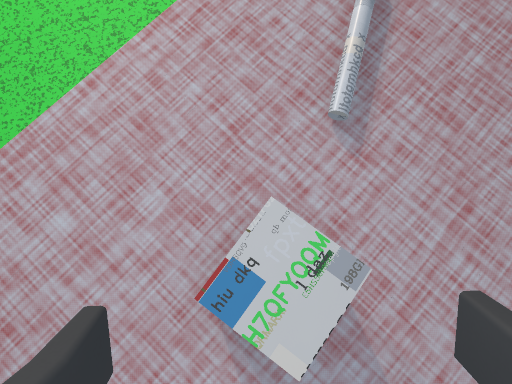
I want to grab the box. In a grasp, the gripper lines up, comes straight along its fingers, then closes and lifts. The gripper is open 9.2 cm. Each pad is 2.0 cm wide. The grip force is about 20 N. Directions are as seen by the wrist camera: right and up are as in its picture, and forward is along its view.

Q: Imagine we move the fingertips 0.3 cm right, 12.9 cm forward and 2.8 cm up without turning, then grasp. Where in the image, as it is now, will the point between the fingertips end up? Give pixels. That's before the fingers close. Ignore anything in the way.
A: [274, 207]

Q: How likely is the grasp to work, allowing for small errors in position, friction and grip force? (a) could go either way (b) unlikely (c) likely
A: b

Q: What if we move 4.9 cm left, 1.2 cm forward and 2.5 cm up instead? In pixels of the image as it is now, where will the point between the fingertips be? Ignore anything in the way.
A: [116, 234]

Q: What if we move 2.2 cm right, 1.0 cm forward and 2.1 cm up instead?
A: [360, 249]

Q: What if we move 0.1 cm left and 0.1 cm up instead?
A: [281, 328]

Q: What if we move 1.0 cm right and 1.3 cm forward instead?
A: [315, 317]

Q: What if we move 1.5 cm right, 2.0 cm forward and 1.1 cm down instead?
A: [328, 343]

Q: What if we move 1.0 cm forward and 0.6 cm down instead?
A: [283, 340]

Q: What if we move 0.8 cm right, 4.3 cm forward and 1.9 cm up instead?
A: [299, 240]
